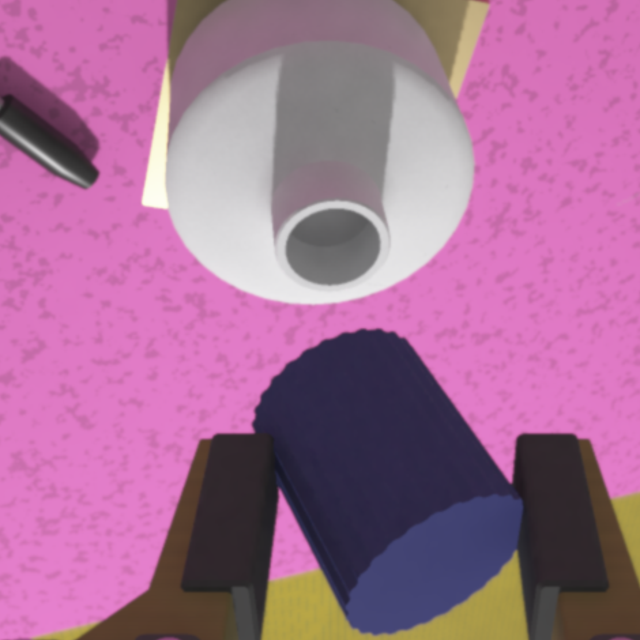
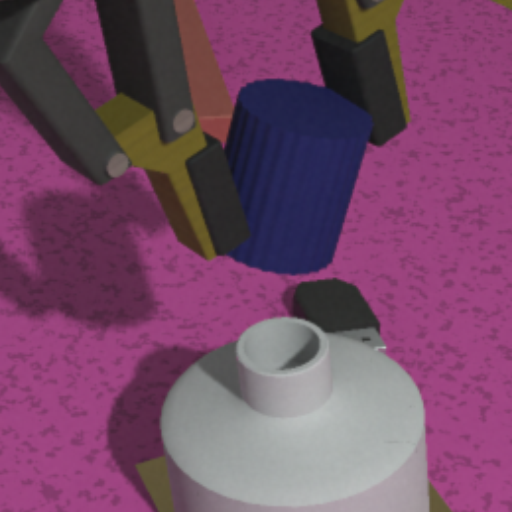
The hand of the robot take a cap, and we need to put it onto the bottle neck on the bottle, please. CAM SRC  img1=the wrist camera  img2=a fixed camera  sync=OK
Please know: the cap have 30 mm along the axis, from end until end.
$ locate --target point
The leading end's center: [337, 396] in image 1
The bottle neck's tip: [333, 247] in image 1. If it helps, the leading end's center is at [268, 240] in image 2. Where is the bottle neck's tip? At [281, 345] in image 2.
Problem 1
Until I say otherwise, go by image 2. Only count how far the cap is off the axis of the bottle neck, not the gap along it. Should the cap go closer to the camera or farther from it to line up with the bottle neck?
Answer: Farther

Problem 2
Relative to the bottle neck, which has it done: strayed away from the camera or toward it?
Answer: toward

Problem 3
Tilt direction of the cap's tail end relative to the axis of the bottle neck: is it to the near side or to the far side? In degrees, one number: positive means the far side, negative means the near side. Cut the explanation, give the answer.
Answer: 7

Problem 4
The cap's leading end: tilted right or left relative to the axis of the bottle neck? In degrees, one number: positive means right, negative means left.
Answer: -19
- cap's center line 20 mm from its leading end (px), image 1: [402, 504]
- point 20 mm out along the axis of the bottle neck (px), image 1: [346, 326]
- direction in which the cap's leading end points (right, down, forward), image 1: [-0.46, -0.60, 0.65]
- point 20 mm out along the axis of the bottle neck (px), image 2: [273, 270]
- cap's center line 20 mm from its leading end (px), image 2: [292, 153]
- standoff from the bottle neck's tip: 31 mm
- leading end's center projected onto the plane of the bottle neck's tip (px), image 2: [282, 358]
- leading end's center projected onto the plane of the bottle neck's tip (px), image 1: [318, 265]

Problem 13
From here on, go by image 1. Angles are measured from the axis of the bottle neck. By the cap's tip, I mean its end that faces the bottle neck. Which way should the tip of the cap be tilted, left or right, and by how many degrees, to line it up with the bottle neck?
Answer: Right, 19 degrees

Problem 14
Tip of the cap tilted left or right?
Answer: Left
